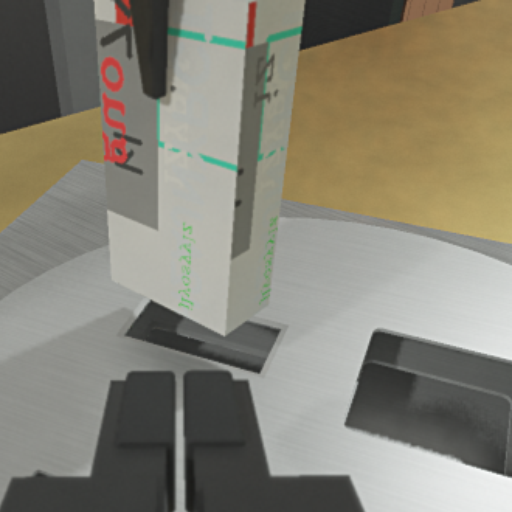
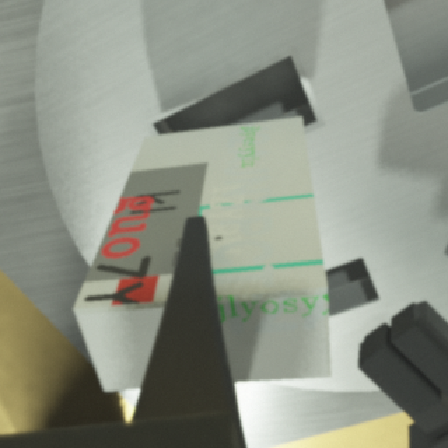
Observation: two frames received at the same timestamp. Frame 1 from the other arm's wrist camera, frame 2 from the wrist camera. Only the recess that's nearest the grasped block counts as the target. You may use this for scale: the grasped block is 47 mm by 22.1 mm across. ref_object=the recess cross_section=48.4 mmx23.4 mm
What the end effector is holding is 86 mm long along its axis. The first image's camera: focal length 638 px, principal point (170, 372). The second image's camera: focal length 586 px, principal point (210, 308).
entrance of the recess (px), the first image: (202, 330)
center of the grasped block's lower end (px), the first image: (187, 294)
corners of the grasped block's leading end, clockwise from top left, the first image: (115, 282), (157, 259), (264, 307), (224, 335)
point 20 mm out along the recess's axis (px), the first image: (203, 283)
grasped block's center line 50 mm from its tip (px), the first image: (191, 136)
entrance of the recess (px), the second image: (234, 123)
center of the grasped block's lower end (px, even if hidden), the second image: (227, 160)
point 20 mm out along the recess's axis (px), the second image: (236, 154)
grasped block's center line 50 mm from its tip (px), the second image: (217, 246)
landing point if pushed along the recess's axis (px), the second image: (226, 136)
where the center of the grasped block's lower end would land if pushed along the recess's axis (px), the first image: (188, 332)
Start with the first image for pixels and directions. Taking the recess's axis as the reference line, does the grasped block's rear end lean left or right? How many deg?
right, 1 deg
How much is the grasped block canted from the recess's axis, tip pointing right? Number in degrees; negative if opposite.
-1
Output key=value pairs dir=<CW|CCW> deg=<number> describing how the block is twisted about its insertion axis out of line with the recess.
dir=CW deg=18
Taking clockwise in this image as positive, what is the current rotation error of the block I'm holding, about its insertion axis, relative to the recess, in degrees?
+18°
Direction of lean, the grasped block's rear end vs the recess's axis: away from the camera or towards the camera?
away
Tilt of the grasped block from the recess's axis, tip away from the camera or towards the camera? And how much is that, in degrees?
towards, 6 deg
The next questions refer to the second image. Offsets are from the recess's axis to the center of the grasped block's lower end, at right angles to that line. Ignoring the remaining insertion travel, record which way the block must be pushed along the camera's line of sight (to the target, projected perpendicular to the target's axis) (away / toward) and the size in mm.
Toward, 4.1 mm
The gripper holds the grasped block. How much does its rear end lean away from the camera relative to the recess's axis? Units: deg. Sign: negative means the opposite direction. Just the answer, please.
-5
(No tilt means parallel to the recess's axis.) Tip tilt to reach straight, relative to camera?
5° toward the camera.
